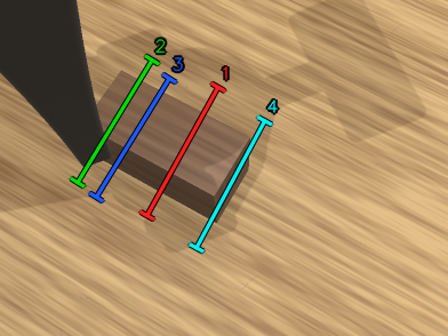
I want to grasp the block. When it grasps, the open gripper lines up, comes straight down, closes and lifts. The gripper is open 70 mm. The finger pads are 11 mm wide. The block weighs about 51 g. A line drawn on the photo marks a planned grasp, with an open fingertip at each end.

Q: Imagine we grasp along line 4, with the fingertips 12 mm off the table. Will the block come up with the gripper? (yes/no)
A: yes
